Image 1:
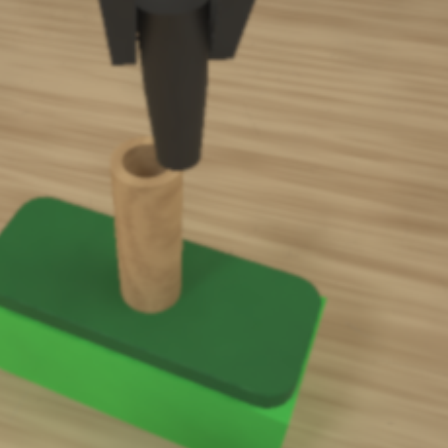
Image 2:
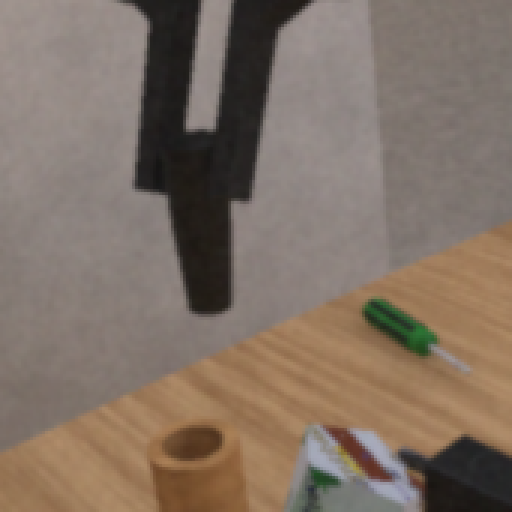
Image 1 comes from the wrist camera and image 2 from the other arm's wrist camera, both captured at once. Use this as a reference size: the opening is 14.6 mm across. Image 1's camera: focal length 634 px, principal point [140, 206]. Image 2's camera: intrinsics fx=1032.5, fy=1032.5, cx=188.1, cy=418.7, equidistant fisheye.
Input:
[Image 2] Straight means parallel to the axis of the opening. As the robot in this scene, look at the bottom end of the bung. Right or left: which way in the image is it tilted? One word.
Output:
left
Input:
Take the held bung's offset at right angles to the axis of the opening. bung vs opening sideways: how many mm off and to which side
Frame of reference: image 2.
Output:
9.2 mm, right
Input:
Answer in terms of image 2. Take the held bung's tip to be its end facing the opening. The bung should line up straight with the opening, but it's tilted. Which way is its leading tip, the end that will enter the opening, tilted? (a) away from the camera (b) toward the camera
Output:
a
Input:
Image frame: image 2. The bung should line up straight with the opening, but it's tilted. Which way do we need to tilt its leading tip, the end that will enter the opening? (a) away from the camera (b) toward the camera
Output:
b
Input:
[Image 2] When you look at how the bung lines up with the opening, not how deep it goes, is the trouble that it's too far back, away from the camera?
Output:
Yes
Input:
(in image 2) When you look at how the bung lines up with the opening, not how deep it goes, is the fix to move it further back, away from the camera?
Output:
No
